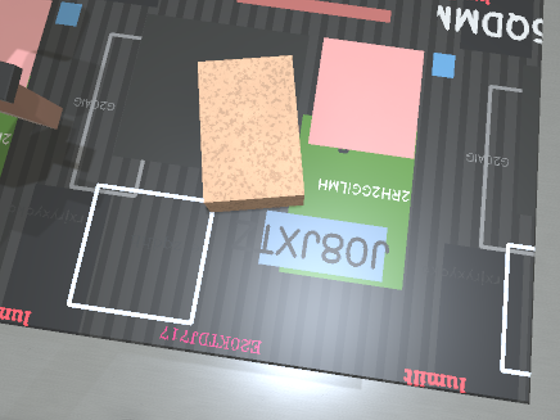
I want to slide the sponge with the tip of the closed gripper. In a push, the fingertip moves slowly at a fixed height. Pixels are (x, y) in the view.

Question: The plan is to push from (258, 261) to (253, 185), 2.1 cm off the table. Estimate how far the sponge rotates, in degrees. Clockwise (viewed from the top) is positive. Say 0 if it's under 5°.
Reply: 0
